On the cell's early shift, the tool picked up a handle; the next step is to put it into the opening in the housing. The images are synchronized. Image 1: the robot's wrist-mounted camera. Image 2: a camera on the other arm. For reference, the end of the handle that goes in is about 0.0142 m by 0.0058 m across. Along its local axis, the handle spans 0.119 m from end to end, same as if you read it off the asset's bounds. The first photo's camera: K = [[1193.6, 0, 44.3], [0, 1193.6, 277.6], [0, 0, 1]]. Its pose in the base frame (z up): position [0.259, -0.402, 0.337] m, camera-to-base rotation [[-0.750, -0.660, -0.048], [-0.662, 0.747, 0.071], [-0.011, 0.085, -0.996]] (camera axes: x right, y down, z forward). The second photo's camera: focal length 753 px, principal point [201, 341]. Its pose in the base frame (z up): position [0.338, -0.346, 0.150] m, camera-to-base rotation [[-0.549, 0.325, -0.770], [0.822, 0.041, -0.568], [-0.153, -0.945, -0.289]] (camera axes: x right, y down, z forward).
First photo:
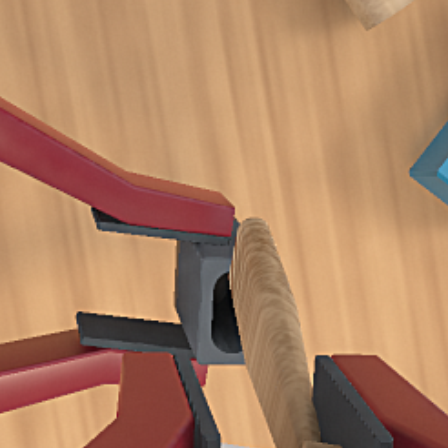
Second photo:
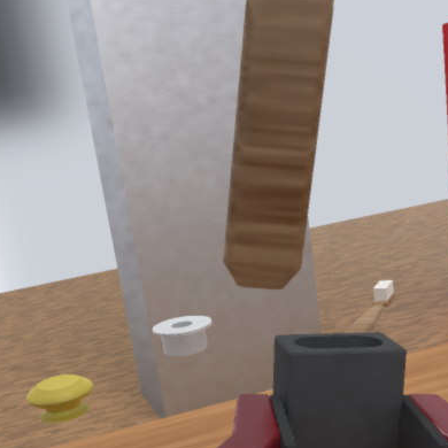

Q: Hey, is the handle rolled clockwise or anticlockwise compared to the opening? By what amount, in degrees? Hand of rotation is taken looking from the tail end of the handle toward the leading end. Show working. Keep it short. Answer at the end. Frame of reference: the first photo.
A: Across its leading end, its midline runs from [238, 247] to [257, 250]
Matched to the opening, that would run from [238, 248] to [257, 248]
So it's rolled about 7° clockwise
Answer: 7 deg clockwise
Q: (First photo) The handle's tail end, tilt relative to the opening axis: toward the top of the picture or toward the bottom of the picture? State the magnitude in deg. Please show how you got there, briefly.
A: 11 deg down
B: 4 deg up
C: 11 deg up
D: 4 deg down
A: Leading end at [247, 248]
50 mm back along its center line: [273, 345]
If it were straight, that would be at [307, 325]
The difference has a component of 21.2 px toward the bottom of the picture
At about 6.71 px/mm, that's 21.2 / 6.71 = 3.2 mm
Its tail end leans asin(3.2 / 50) = 4° that way, so its leading end points toward the top of the picture
Answer: D
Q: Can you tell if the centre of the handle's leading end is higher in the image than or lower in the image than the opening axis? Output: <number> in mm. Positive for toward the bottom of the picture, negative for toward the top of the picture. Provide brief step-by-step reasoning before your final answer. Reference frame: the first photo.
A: Leading end at [247, 248], opening at [233, 312]
Gap along the axis ≈ 10.9 mm
Pushed straight in, it lands at [238, 236]
Its miss has a component of 76.3 px toward the top of the picture
Scale that way ≈ 5.02 px/mm
Offset = 76.3 / 5.02 = 15.2 mm
Answer: -15.2
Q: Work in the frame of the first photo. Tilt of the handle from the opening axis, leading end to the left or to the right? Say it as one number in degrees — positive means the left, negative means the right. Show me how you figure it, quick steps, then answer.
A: Leading end at [247, 248]
50 mm back along its center line: [273, 345]
If it were straight, that would be at [307, 325]
The difference has a component of 31.9 px to the left
At about 6.98 px/mm, that's 31.9 / 6.98 = 4.6 mm
Its tail end leans asin(4.6 / 50) = 5° that way, so its leading end points to the right
Answer: -5
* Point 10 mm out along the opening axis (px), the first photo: [242, 326]
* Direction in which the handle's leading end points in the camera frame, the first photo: [0.09, -0.30, 0.95]
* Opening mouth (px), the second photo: [338, 341]
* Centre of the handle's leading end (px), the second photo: [259, 285]
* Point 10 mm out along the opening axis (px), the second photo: [341, 289]
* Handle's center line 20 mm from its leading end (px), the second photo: [271, 174]
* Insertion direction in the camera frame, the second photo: [0.00, 0.97, 0.26]
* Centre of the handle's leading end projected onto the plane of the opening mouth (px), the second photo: [258, 344]
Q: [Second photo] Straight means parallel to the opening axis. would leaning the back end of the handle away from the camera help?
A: yes
